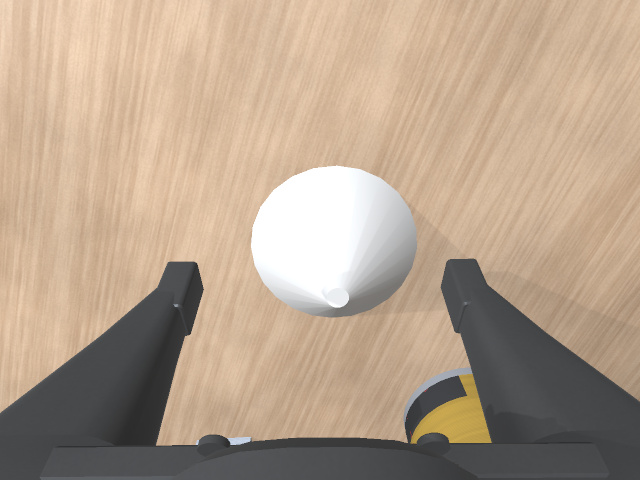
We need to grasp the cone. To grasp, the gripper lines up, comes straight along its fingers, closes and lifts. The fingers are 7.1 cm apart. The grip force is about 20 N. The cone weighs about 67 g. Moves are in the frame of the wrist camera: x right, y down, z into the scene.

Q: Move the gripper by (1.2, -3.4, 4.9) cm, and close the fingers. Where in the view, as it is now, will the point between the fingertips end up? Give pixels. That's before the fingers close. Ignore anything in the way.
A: (349, 182)

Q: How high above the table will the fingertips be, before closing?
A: 1.0 cm

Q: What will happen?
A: A finger catches its edge, and pushes it aside.
